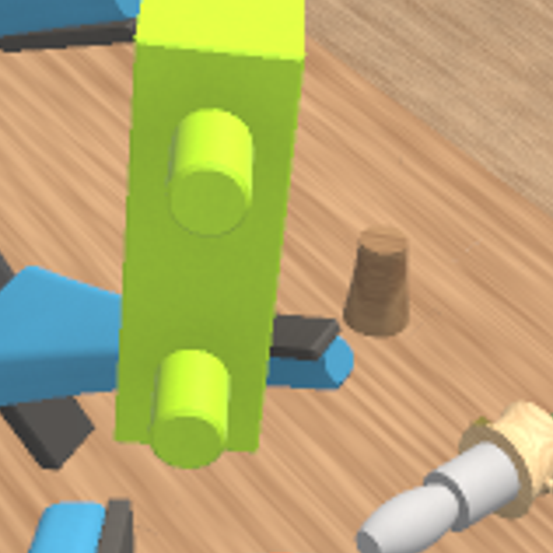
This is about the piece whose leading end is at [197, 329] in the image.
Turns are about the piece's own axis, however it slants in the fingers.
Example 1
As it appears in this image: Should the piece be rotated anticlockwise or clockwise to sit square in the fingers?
anticlockwise
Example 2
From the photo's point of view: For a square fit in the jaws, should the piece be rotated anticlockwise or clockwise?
anticlockwise
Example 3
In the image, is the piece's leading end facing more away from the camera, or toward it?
toward
